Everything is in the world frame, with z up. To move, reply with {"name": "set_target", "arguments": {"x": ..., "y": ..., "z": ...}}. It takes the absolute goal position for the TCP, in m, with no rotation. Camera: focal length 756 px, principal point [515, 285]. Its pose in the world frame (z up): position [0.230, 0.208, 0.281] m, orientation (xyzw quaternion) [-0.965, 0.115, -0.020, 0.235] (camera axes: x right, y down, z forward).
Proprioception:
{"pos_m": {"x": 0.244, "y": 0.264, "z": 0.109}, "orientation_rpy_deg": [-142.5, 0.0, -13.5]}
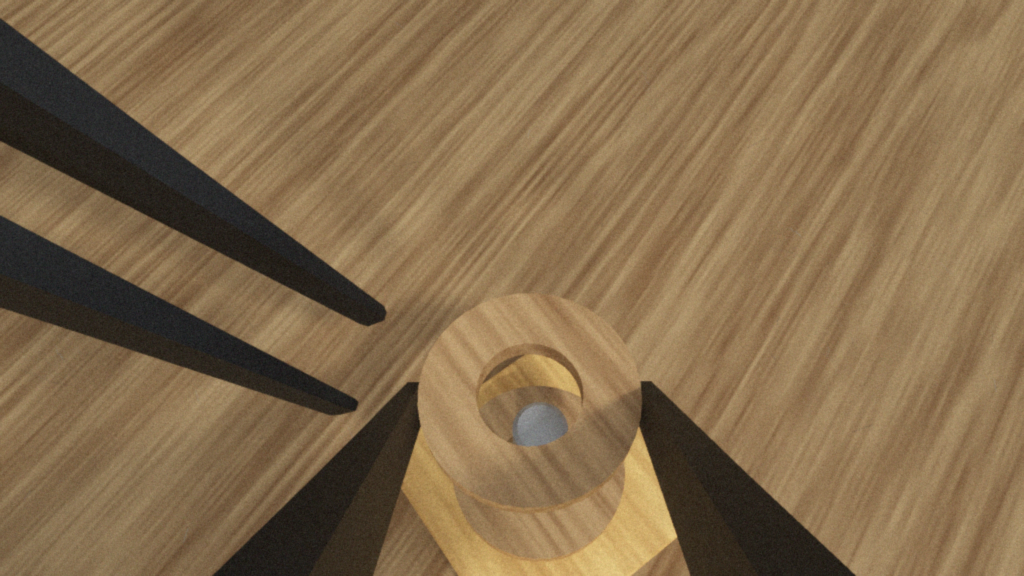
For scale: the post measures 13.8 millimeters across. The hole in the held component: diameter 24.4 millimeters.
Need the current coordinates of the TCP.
{"x": 0.244, "y": 0.264, "z": 0.109}
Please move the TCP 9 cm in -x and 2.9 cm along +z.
{"name": "set_target", "arguments": {"x": 0.154, "y": 0.264, "z": 0.138}}
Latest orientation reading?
[-142.5, 0.0, -13.5]
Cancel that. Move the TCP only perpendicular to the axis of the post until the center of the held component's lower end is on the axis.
{"name": "set_target", "arguments": {"x": 0.246, "y": 0.261, "z": 0.109}}
